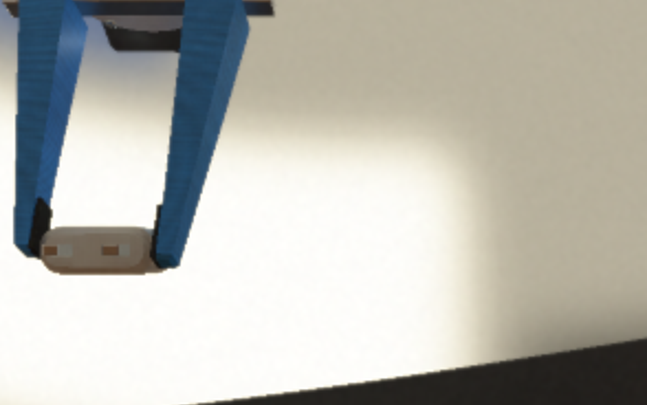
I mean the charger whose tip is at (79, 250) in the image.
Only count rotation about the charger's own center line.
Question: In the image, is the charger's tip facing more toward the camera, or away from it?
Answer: toward

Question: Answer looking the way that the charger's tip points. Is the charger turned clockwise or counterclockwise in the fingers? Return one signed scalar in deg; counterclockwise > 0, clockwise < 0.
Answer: -4

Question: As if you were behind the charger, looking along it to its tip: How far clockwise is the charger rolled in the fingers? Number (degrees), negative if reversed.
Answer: 4
